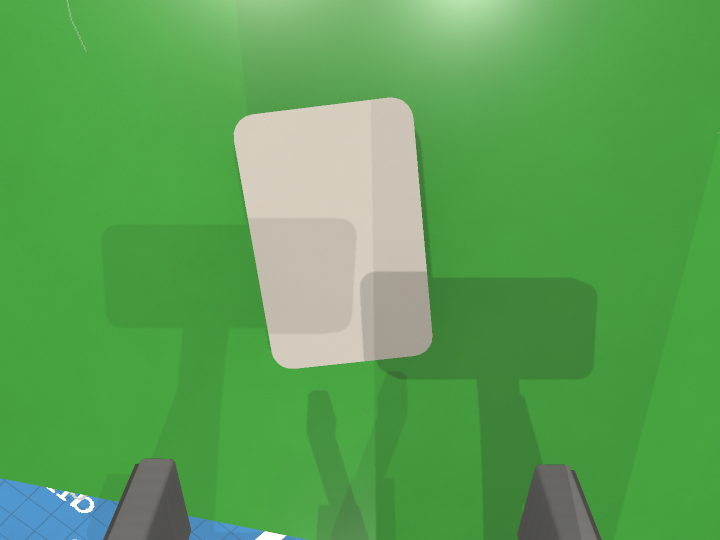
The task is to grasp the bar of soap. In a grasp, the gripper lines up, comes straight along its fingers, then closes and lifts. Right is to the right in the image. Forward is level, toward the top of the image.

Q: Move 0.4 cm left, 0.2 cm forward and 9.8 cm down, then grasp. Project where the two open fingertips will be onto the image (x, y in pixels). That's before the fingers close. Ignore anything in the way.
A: (254, 307) and (436, 310)

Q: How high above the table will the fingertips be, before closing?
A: 1.1 cm

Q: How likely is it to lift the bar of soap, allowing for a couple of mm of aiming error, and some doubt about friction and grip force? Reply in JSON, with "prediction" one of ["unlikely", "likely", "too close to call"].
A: {"prediction": "likely"}

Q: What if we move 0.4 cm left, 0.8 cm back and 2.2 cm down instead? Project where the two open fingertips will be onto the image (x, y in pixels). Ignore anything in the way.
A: (197, 459) and (476, 463)

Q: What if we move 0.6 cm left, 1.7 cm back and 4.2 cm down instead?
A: (216, 446) and (456, 449)
